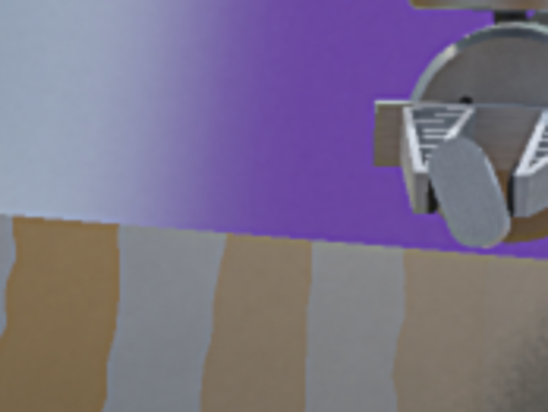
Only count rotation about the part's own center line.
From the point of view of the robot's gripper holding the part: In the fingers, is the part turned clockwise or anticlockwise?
Clockwise
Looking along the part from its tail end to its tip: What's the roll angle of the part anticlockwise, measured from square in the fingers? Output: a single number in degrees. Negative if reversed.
-24.6
